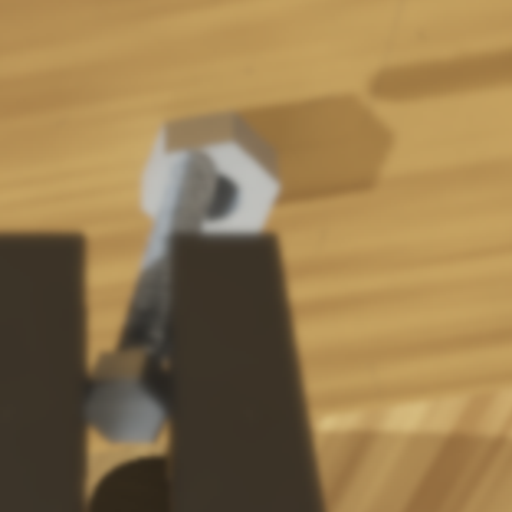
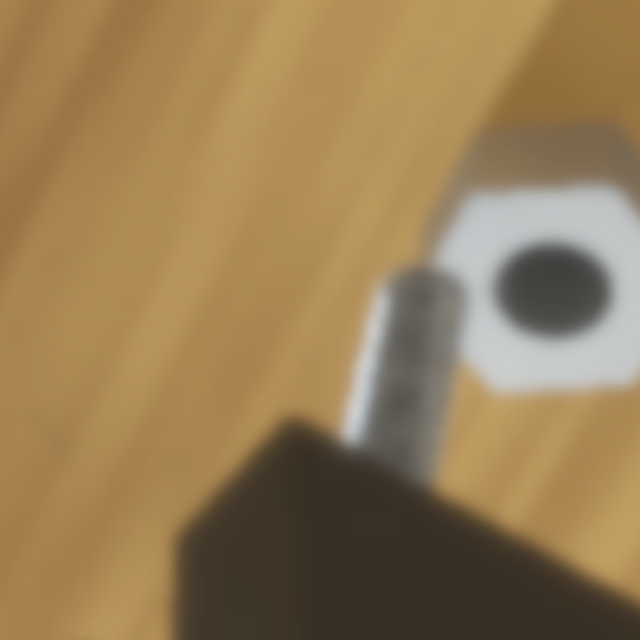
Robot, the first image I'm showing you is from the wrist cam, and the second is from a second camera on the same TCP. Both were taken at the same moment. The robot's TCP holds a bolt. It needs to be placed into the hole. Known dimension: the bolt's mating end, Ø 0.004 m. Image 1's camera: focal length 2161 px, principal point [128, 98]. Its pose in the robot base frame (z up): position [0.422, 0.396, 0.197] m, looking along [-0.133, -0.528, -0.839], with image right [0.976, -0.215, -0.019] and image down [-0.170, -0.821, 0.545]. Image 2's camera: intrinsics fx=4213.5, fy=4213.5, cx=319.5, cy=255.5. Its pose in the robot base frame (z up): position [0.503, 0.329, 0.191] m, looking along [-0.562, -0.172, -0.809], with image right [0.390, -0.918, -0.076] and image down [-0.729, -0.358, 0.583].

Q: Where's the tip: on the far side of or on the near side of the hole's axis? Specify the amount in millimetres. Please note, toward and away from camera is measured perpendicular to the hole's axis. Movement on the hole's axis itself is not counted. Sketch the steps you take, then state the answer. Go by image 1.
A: Image 1: tip at [195, 166], hole at [210, 197]
Image 2: tip at [427, 292], hole at [552, 291]
Let g be the gap along the axis, d the offset away from image 1's camera, and s the offset to the right in image 1
s ≈ -1.2 mm
In image 1 it looks -2.6 mm out along the axis: 0.58 g + 0.81 d = -2.6
In image 2 it looks -5.3 mm across the axis (right is positive): 0.84 d + 0.54 s = -5.3
Solving: g = 3.3 mm, d = -5.5 mm
Final answer: 5.5 mm to the near side
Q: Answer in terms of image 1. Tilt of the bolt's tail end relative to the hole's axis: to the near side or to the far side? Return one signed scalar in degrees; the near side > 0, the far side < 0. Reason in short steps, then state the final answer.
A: If it were straight, the bolt would be seen about 35° from end-on
It's seen about 36° from end-on
Its tail end leans 36 - 35 = 1° to the far side, so its tip points to the near side
Final answer: -1
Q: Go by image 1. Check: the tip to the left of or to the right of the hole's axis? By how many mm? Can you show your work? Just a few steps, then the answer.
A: Tip at [195, 166], hole at [210, 197]
Gap along the axis ≈ 3.3 mm
Pushed straight in, it lands at [195, 144]
Its miss has a component of 14.3 px left
Scale that way ≈ 11.53 px/mm
Offset = 14.3 / 11.53 = 1.2 mm
Final answer: 1.2 mm left
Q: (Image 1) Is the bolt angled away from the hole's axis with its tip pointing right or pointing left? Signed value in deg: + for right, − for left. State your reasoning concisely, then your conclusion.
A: Tip at [195, 166]
30 mm back along its center line: [127, 398]
If it were straight, that would be at [198, 400]
The difference has a component of 71.4 px left
At about 13.64 px/mm, that's 71.4 / 13.64 = 5.2 mm
Its tail end leans asin(5.2 / 30) = 10° that way, so its tip points right
Final answer: 10
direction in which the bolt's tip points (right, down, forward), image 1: [0.19, -0.54, 0.82]
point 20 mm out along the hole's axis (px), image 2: [537, 588]
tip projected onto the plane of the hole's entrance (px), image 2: [431, 247]
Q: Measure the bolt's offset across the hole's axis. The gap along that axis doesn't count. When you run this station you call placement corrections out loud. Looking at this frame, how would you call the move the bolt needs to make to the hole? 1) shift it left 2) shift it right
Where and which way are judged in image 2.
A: 2
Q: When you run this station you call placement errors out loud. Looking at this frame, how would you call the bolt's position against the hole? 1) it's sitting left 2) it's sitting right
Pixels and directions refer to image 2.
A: 1
